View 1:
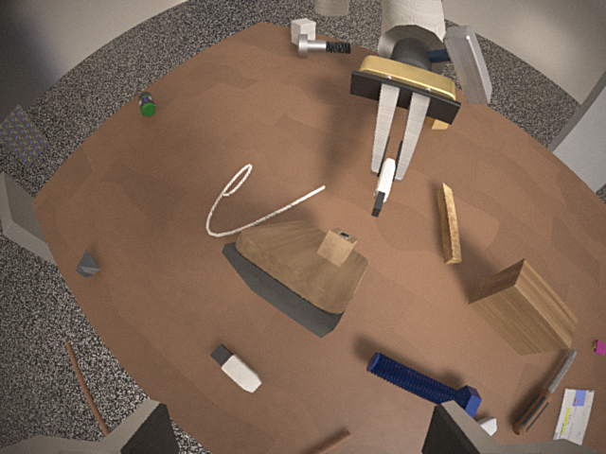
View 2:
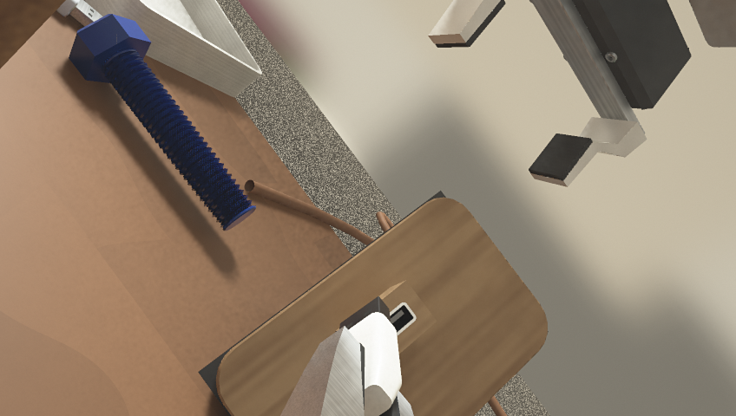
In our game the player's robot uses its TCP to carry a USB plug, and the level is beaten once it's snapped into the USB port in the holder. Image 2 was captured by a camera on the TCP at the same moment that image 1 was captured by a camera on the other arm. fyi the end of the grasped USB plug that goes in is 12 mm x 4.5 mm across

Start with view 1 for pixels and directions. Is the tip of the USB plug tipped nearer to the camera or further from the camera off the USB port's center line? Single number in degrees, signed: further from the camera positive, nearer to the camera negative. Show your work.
If it were straight, the USB plug would be seen about 87° from end-on
It's seen about 118° from end-on
Its back end leans 118 - 87 = 31° further from the camera, so its tip points nearer to the camera
=> -31
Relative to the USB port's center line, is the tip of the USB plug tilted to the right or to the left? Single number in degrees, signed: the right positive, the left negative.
11
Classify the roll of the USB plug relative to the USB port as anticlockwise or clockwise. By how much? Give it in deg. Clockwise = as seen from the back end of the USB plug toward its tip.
anticlockwise, 3°
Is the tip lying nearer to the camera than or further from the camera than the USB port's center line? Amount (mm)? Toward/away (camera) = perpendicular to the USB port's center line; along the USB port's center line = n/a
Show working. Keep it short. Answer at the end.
View 1: tip at [376, 212], USB port at [344, 234]
View 2: tip at [364, 316], USB port at [393, 324]
Let g be the gap along the axis, d the offset away from view 1's camera, and s the offset to the right in view 1
s ≈ 9.5 mm
In view 1 it looks 21.2 mm out along the axis: 0.98 g + 0.18 d - 0.01 s = 21.2
In view 2 it looks -6.3 mm out along the axis: 0.32 g - 0.83 d - 0.46 s = -6.3
Solving: g = 19.9 mm, d = 10.0 mm
=> further, 10.0 mm
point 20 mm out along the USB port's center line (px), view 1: [361, 204]
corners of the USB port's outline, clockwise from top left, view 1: [339, 233], [343, 231], [349, 235], [346, 238]
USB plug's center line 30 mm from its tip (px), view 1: [386, 173]
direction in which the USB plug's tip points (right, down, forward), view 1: [-0.36, 0.88, -0.32]
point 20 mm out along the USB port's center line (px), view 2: [418, 318]
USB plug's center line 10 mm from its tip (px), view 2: [364, 334]
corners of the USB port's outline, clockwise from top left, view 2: [371, 331], [403, 304], [414, 317], [382, 345]
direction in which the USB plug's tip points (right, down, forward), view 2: [0.00, -0.23, 0.97]
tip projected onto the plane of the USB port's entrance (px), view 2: [345, 322]
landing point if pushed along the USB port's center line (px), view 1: [359, 240]
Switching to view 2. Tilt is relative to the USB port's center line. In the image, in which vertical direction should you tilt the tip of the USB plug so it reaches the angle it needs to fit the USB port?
Down
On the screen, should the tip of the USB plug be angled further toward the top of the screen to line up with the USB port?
No
